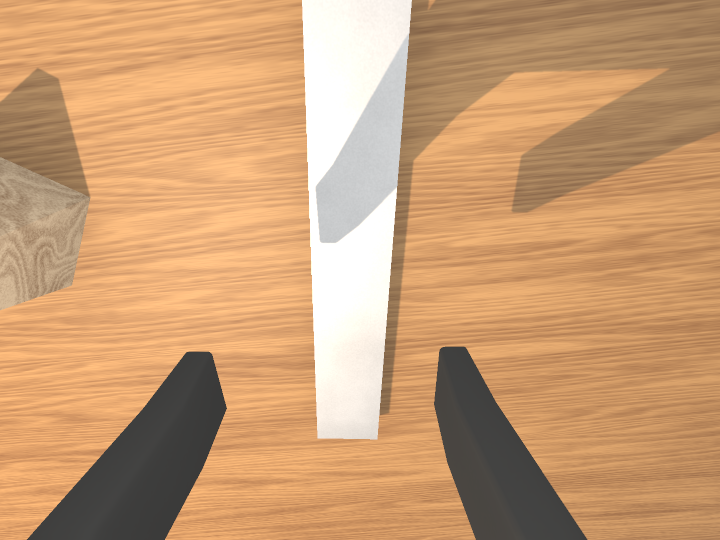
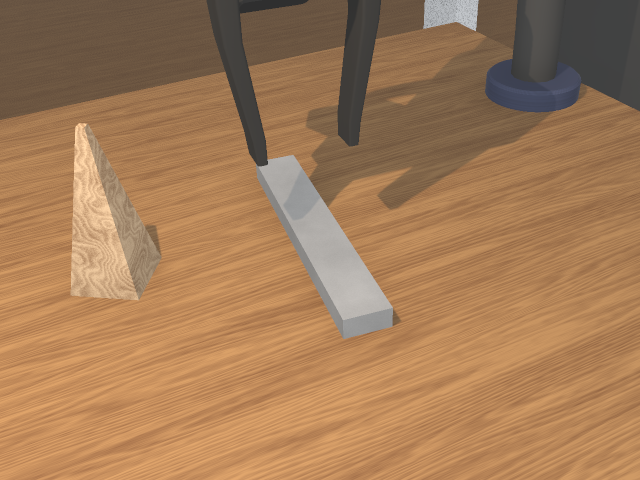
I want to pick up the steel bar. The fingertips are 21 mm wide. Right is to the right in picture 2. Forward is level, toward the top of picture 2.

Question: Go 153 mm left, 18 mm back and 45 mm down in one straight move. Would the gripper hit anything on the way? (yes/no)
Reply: yes
